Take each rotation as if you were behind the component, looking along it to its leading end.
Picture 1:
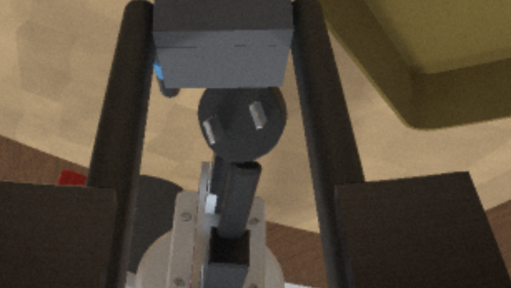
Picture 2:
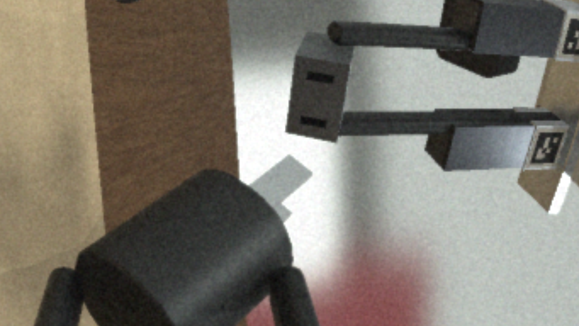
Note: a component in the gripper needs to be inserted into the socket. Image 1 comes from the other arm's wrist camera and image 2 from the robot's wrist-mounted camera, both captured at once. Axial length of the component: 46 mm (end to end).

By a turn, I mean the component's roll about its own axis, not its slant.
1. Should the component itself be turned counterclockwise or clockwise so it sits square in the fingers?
Counterclockwise
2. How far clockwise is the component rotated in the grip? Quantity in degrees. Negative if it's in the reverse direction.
+15
